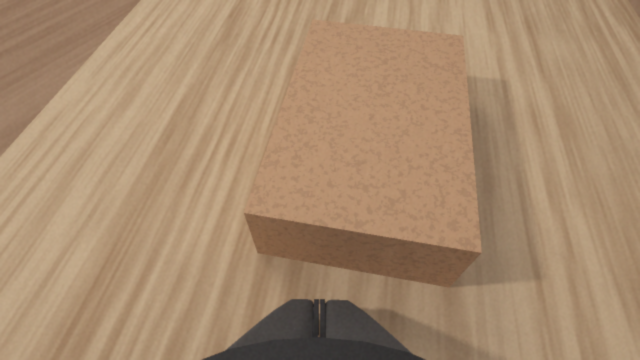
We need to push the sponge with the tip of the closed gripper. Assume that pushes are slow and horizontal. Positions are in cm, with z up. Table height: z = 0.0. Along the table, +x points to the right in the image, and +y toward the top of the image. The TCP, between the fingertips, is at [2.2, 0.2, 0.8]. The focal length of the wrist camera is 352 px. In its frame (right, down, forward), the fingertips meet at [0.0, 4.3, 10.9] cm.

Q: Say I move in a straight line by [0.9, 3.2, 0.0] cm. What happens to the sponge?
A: It slides along with almost no turn.

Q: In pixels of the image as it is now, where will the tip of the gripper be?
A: [345, 225]

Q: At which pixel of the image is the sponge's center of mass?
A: [370, 133]
